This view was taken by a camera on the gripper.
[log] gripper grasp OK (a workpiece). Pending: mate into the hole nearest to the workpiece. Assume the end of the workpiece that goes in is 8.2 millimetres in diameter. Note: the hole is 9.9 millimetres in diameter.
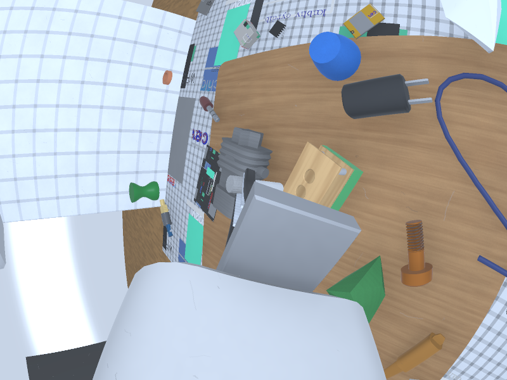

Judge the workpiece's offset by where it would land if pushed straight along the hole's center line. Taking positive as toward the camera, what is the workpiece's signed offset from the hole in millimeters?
+1.9 mm
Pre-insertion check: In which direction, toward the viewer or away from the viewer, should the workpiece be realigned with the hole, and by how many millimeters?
Away from the viewer, 1.9 mm
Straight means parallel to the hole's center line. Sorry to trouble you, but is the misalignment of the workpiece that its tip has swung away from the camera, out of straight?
No
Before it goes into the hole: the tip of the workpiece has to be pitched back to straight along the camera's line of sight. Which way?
Away from the lens
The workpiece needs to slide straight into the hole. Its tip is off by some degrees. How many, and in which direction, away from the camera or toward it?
5 degrees, toward the camera.
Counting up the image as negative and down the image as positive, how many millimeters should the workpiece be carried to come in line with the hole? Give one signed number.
+1.6 mm
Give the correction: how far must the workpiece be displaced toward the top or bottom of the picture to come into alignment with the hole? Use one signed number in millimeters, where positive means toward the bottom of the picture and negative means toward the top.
+1.6 mm
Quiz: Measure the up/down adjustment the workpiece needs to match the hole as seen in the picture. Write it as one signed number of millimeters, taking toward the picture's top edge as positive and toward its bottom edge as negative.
-1.6 mm
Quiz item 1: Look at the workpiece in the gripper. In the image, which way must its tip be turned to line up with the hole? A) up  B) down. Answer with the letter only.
A
